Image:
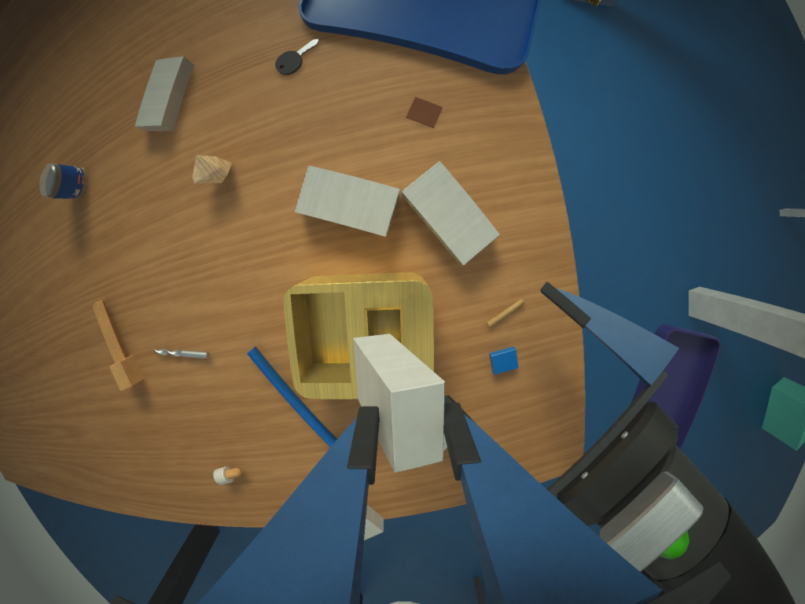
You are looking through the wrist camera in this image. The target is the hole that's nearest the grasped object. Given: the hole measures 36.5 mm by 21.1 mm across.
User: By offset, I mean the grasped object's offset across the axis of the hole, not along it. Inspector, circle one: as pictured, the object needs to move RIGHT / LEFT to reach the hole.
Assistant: Right

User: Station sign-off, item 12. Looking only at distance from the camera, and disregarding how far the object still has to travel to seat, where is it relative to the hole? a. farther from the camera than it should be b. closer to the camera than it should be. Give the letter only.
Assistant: a

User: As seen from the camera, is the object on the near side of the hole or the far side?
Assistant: far

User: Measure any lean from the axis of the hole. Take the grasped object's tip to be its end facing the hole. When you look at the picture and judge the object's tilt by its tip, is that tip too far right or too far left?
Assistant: The tip is too far left.

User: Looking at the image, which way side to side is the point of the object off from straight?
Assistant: Left

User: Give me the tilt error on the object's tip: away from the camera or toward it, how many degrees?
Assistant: Away from the camera, 4°

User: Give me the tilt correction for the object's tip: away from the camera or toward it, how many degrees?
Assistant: Toward the camera, 4°

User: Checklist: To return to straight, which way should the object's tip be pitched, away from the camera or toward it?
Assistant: The tip should be pitched 4° toward the camera.
